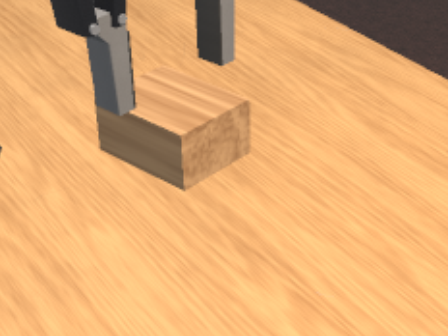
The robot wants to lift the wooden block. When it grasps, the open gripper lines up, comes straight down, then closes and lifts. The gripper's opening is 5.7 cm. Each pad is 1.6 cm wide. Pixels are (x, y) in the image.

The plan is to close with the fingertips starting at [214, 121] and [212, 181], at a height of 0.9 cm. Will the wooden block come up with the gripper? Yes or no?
No
